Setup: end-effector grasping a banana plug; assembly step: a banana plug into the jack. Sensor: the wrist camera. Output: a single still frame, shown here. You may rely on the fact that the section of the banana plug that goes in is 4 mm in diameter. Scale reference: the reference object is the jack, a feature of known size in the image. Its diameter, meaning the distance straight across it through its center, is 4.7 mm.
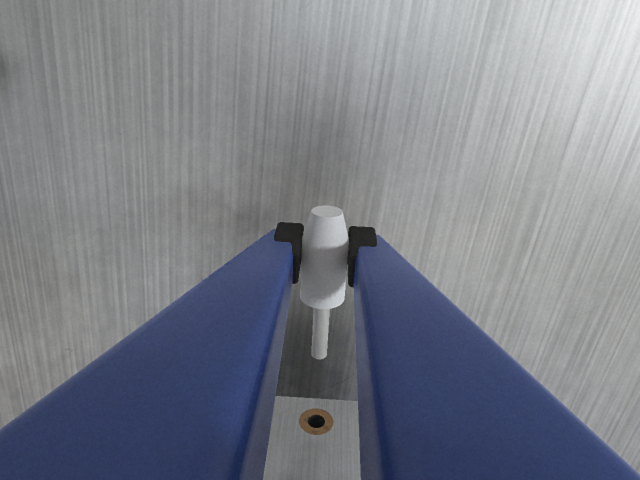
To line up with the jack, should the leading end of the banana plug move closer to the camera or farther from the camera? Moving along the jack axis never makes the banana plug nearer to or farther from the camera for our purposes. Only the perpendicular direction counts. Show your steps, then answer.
Leading end at (319, 356), jack at (316, 421)
Gap along the axis ≈ 17.2 mm
Pushed straight in, it lands at (315, 406)
Its miss has a component of 14.8 px farther from the camera
Scale that way ≈ 2.79 px/mm
Offset = 14.8 / 2.79 = 5.3 mm
=> Closer
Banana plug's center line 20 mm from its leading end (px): (322, 289)
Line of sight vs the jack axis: 44°
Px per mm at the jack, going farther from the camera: 2.9
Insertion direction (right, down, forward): [-0.05, 0.90, 0.42]
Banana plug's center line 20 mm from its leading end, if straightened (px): (323, 289)
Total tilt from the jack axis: 0°
